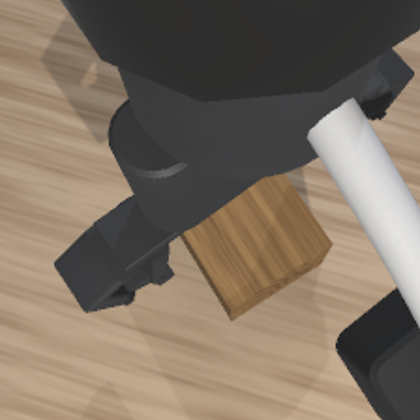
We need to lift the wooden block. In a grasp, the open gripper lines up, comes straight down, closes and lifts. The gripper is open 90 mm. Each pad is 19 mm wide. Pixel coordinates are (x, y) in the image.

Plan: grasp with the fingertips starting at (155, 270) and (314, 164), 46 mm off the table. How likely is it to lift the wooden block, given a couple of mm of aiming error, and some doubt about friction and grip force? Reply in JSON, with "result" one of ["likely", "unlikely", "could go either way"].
{"result": "could go either way"}
